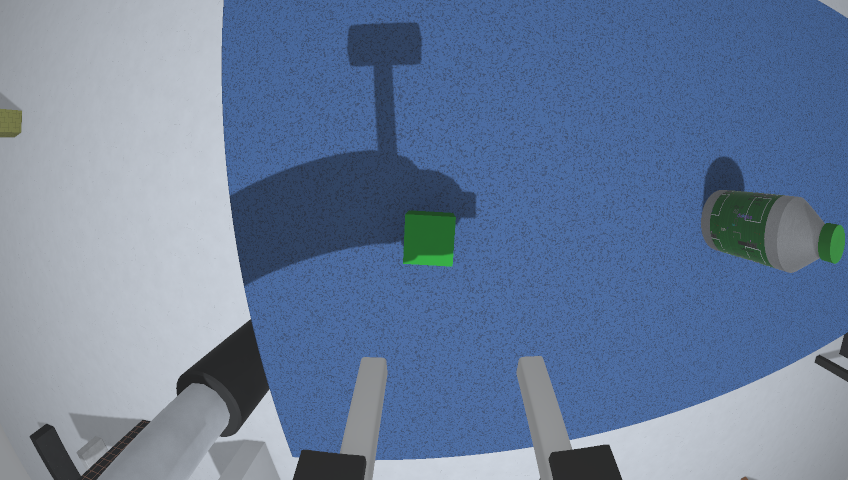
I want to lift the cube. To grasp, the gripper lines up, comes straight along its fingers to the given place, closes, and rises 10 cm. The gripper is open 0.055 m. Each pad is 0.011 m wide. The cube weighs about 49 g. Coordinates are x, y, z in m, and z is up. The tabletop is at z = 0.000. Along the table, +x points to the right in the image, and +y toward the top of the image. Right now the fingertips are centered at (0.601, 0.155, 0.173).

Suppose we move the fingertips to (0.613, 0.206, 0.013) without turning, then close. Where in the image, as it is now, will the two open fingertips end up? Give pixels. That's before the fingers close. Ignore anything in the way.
(425, 210) and (492, 211)

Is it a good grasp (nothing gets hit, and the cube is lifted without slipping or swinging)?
No

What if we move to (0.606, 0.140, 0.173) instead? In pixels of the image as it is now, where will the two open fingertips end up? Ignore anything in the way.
(400, 394) and (524, 392)

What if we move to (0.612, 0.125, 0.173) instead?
(414, 420) and (533, 417)

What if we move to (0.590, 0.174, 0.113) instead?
(380, 282) and (478, 283)

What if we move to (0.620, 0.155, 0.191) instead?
(431, 387) and (571, 381)

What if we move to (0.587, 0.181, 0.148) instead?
(361, 287) and (479, 288)

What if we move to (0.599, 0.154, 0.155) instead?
(388, 348) and (505, 348)

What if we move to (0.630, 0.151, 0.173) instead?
(457, 372) and (579, 366)

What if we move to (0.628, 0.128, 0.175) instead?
(450, 418) and (568, 411)
